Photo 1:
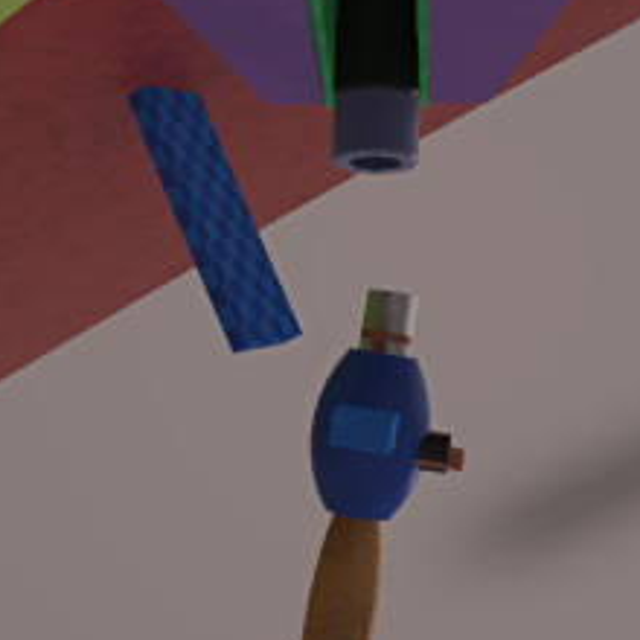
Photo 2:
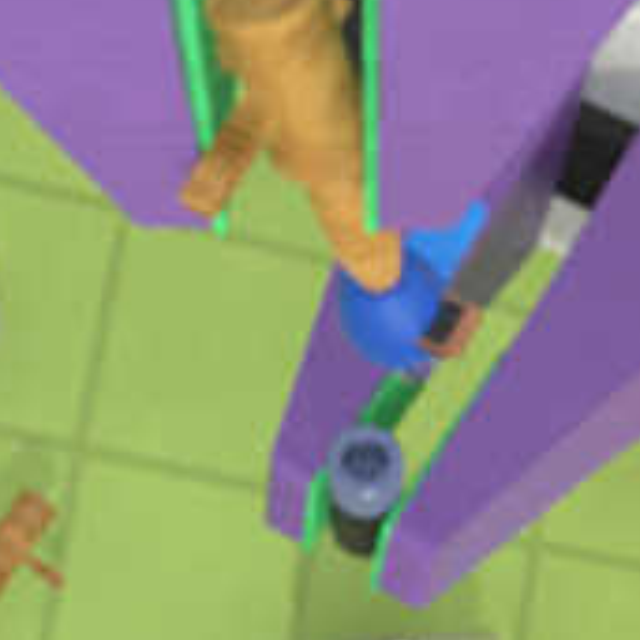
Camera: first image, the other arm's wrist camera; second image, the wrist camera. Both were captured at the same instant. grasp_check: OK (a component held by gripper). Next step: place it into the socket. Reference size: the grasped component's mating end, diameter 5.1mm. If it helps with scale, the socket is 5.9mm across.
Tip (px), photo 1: (393, 292)
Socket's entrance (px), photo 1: (375, 163)
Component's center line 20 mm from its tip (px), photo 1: (361, 487)
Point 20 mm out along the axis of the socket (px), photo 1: (373, 345)
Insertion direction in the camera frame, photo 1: [0.00, -0.98, 0.18]
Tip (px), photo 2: (416, 363)
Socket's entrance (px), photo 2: (365, 458)
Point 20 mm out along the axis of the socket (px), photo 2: (364, 389)
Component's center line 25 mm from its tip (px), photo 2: (374, 260)
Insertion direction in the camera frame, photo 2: [-0.02, 0.39, 0.92]
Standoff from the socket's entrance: 15.6 mm
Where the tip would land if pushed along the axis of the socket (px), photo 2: (412, 419)
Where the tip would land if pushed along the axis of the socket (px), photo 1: (394, 144)
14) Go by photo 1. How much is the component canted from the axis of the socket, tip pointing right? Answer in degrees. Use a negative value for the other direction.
9
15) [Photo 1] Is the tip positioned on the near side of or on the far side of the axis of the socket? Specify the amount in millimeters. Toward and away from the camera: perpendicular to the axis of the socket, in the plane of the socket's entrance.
7.7 mm to the near side
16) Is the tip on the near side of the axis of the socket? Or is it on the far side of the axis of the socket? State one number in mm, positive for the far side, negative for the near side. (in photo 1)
-7.7
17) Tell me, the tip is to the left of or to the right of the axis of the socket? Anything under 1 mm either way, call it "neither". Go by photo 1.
Right
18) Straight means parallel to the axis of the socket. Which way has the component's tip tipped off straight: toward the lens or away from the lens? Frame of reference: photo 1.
Toward the lens, by 7°.
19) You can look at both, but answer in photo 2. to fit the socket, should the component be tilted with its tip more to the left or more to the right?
left
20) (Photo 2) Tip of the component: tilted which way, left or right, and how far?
11° to the right
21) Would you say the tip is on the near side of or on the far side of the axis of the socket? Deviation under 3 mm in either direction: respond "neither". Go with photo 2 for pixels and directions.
Far side
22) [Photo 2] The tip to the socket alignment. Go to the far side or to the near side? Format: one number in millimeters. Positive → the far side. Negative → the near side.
-5.6
